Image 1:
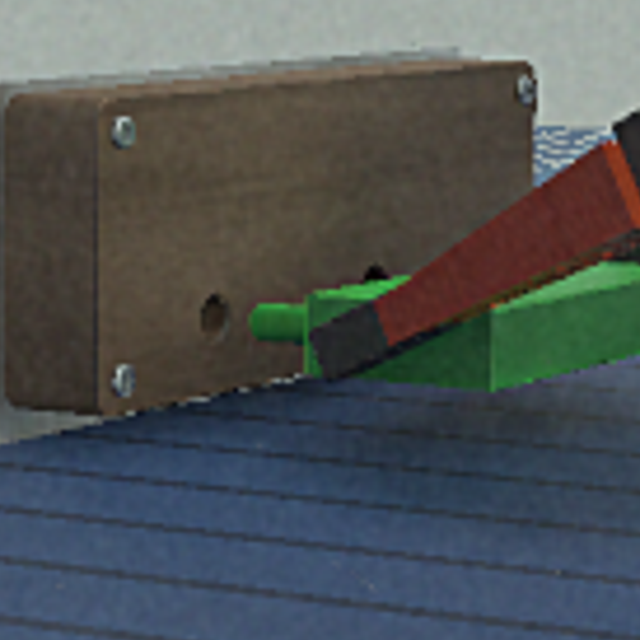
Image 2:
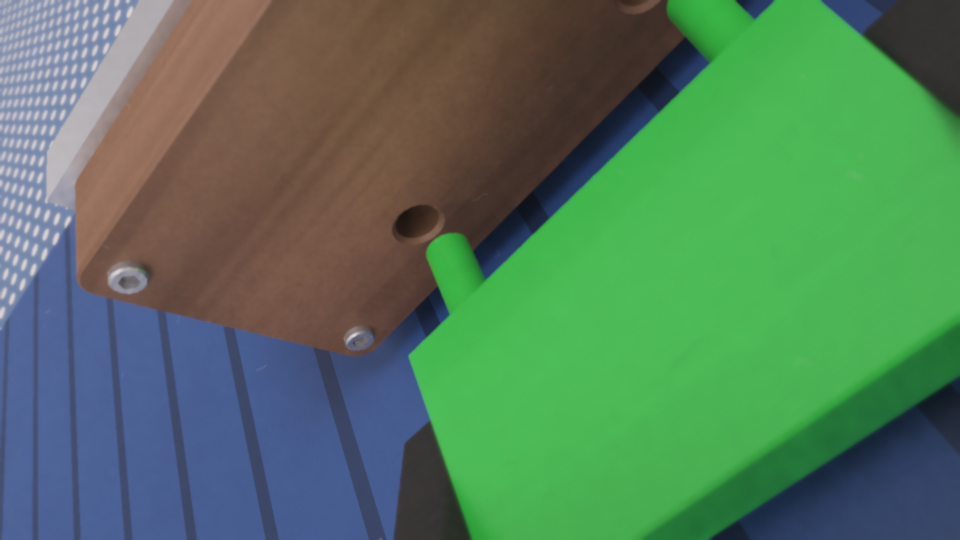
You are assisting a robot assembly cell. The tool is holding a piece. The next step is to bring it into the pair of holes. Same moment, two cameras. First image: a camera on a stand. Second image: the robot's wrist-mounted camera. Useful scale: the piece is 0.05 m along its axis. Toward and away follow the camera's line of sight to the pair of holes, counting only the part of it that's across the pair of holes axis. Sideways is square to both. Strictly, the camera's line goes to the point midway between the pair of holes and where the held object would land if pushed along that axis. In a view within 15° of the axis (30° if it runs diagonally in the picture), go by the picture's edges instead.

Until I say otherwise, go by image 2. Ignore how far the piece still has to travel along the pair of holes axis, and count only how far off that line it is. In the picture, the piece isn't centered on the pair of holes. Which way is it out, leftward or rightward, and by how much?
Rightward, 2.6 mm

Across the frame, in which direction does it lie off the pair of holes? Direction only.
right

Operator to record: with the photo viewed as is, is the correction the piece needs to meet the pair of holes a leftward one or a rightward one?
Leftward
